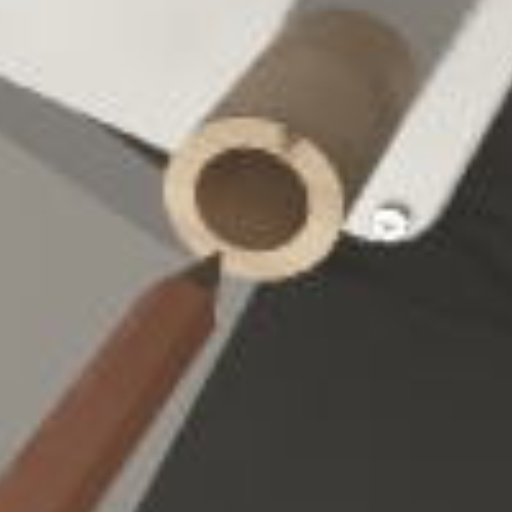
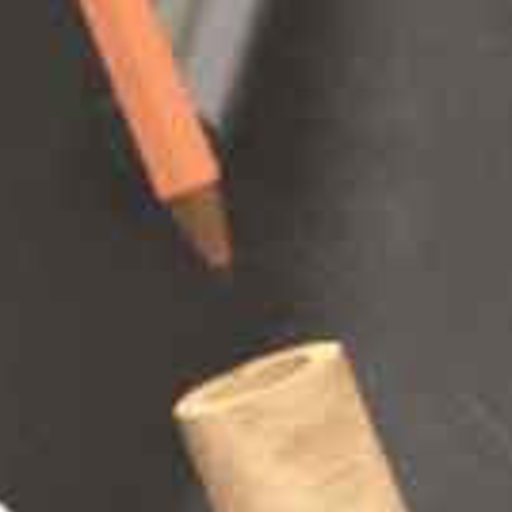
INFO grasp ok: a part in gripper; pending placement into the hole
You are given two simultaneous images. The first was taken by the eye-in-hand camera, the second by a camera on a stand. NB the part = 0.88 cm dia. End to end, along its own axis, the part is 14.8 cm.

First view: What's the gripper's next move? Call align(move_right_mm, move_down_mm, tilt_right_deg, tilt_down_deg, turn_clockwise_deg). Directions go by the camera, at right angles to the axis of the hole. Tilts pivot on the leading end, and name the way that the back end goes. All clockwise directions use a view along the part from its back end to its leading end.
align(-0.1, -1.6, 0, 0, 0)
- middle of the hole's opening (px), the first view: (250, 200)
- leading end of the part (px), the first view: (219, 253)
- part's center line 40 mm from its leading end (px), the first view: (92, 431)
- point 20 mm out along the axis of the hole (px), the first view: (198, 272)
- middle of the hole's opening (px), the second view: (257, 378)
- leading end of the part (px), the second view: (231, 290)
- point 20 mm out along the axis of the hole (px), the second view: (198, 230)
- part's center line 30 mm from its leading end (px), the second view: (142, 66)
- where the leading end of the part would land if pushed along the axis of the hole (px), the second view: (266, 377)
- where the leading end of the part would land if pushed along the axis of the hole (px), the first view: (249, 211)
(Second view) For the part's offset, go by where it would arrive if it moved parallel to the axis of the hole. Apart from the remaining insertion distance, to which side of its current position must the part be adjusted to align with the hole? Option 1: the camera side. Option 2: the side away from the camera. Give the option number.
2
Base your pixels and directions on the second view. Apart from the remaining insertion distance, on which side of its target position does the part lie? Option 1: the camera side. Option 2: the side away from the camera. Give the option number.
1
